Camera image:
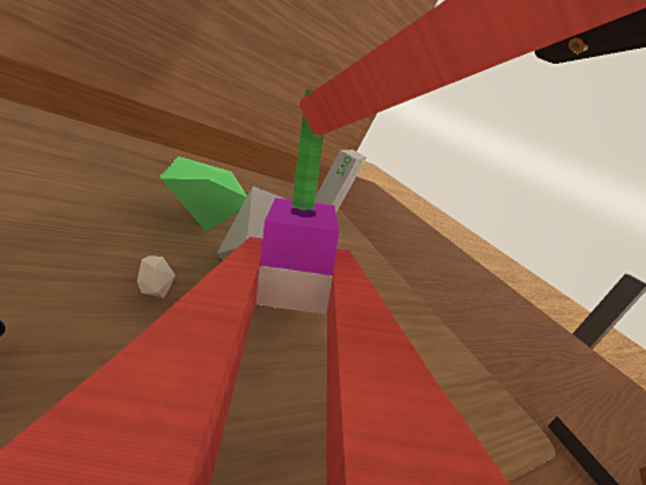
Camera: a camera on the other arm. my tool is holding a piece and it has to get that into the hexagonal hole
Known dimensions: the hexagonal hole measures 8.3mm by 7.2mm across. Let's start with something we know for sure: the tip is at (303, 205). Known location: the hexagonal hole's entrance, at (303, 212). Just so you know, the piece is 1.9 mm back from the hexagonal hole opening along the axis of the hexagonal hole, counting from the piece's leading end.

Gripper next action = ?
It's lined up and straight, so push it straight in.
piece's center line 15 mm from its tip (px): (309, 153)
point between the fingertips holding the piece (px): (307, 119)
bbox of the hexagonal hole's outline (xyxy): [290, 207, 316, 217]
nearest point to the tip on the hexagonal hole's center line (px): (304, 206)
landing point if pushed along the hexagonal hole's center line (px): (302, 211)
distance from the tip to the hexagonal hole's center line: 0.5 mm
